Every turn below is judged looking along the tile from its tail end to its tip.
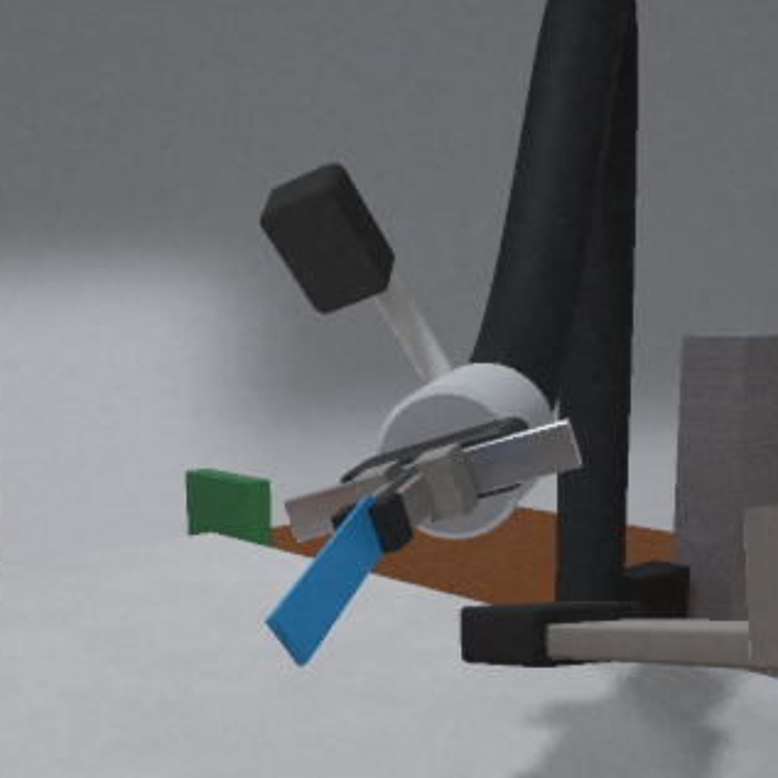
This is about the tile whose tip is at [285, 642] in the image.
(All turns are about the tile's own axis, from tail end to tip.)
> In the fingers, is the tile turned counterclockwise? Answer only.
no
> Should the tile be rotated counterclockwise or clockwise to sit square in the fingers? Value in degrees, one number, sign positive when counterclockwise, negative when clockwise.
15.6
